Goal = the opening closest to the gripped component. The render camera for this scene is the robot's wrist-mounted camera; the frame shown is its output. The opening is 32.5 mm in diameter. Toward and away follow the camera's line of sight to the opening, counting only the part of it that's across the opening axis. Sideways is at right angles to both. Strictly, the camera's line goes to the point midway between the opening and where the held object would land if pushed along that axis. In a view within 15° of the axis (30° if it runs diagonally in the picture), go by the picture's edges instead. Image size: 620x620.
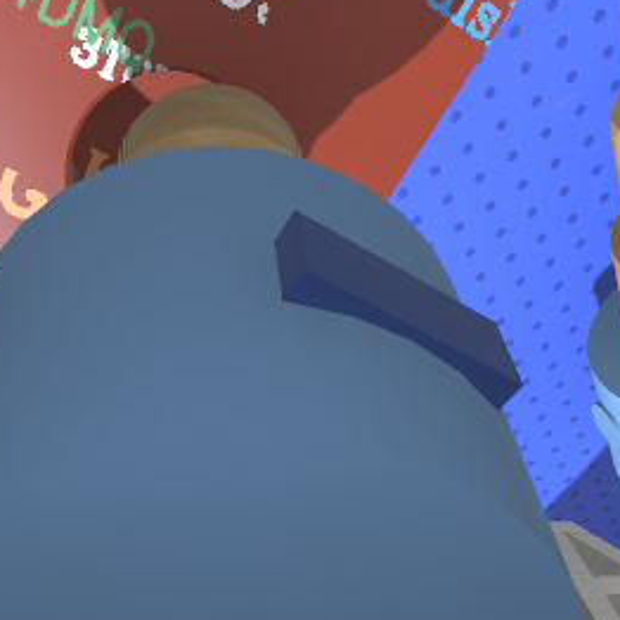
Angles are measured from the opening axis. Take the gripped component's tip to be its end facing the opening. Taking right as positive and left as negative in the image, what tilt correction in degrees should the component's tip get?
-10°
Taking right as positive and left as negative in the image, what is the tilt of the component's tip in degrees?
10°
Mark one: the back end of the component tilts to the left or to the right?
left
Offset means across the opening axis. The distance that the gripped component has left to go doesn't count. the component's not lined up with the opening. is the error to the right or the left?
to the right
